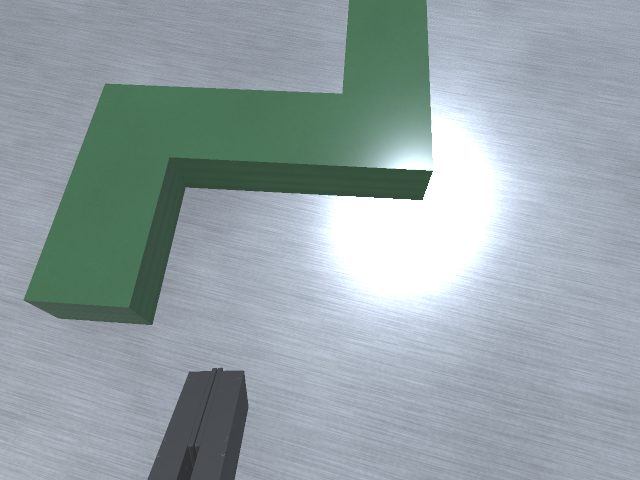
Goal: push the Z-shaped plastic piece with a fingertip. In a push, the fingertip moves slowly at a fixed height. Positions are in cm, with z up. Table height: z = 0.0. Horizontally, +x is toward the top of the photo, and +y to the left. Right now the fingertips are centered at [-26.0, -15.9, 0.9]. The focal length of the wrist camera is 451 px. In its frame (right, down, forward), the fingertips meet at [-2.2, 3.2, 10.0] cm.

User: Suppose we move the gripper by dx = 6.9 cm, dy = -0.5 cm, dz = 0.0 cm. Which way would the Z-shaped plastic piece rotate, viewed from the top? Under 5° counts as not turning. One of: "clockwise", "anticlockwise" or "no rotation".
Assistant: no rotation

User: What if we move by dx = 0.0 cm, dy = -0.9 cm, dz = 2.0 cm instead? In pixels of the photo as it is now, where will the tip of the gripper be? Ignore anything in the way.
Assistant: [245, 369]

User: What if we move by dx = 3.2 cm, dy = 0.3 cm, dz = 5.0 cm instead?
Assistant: [147, 121]

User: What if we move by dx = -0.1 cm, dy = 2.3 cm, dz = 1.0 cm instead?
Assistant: [97, 382]

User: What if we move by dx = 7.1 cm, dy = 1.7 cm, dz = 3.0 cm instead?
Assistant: [148, 48]
